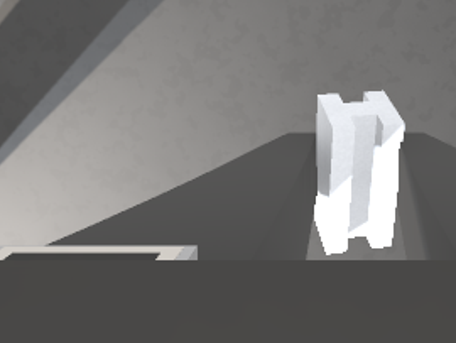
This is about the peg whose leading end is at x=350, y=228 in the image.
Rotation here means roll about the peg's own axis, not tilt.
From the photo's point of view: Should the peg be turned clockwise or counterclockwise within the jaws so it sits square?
clockwise
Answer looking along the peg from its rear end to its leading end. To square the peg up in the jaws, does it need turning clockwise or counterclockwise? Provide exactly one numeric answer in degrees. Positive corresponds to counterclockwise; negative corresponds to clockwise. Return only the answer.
-15
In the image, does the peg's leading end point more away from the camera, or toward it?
away
